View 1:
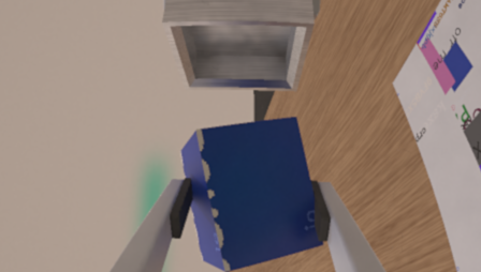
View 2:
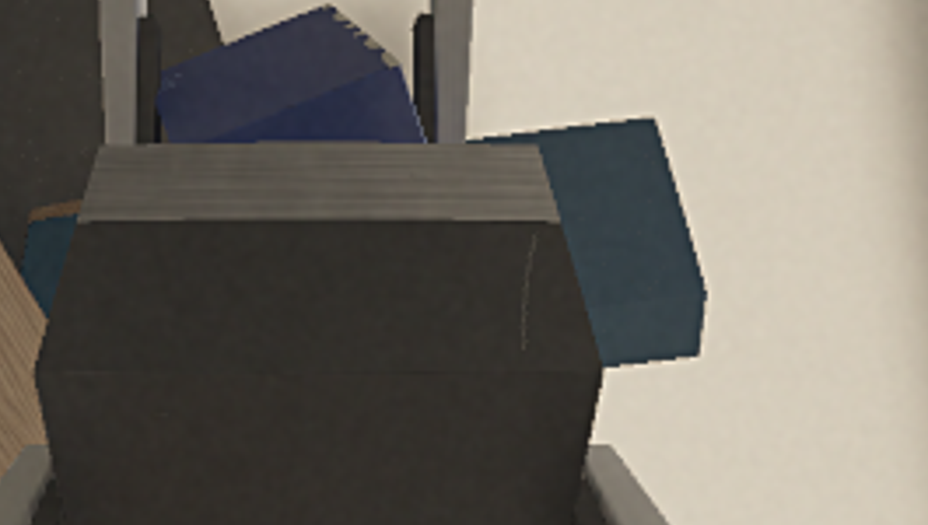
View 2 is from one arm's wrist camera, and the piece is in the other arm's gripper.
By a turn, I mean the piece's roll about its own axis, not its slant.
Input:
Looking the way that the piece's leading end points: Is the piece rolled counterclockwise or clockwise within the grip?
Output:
Clockwise

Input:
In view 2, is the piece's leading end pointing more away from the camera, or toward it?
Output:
Toward

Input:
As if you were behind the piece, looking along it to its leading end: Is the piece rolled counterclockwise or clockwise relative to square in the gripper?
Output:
Clockwise

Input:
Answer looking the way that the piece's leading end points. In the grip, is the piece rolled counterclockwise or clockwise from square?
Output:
Clockwise
